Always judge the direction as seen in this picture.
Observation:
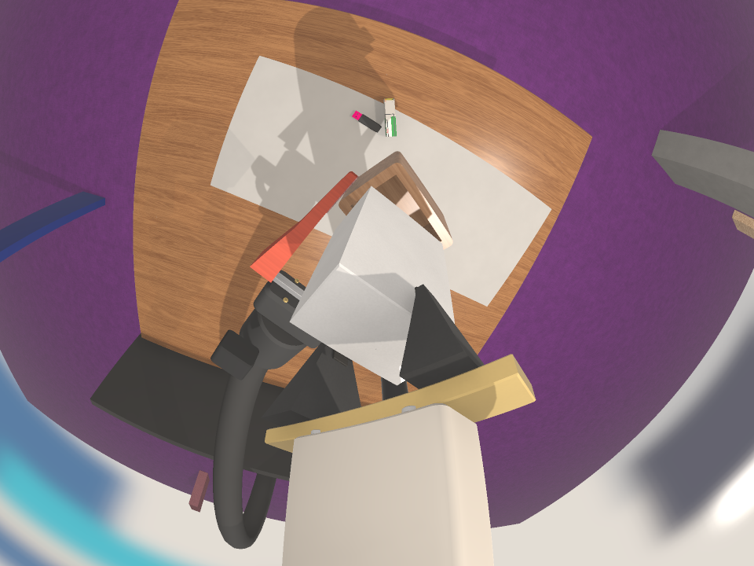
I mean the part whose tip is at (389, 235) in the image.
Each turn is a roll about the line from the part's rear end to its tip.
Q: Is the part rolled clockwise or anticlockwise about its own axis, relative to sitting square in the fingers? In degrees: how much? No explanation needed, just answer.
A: 15° anticlockwise
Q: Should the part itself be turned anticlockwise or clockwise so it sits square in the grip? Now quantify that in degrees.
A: 15° clockwise
